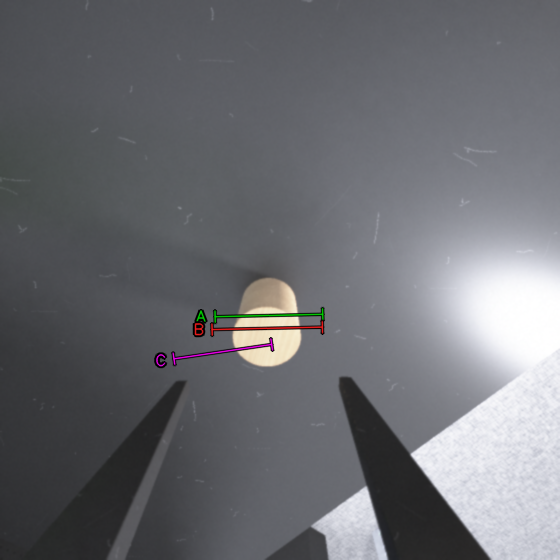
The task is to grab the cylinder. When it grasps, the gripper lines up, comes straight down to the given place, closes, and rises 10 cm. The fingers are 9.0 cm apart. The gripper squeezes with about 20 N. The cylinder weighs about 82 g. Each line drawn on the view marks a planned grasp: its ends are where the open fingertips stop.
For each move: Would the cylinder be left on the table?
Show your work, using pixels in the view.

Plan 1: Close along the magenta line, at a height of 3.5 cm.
Open fingertips: (173, 358) and (271, 344)
Way in: a finger hits the cylinder at (270, 361).
Answer: Yes.
